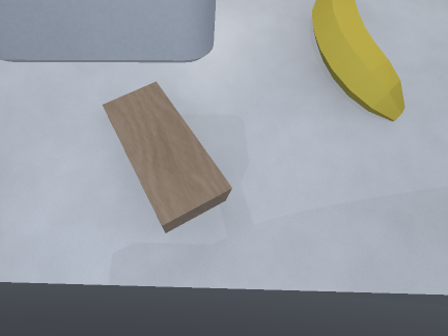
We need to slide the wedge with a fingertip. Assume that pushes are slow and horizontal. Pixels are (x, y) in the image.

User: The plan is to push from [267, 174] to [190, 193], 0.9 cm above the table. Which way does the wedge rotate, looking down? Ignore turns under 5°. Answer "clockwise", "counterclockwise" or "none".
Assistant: clockwise

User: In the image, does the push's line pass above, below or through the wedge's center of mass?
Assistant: Below it

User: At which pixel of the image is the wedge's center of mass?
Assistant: [168, 162]

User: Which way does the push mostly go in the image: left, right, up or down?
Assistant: left
